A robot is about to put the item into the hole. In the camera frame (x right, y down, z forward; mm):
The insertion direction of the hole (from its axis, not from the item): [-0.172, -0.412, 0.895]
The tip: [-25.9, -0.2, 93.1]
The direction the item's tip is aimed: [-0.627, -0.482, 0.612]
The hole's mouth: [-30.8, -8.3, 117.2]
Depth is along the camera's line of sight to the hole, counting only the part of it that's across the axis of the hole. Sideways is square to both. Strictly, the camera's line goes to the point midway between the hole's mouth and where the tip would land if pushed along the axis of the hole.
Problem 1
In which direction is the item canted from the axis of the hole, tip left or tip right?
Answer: Left
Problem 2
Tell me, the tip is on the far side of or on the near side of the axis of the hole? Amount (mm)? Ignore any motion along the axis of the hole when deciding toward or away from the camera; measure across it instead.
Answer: Near side, 3 mm
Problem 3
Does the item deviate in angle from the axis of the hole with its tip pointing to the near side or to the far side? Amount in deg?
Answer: Near side, 3.0°
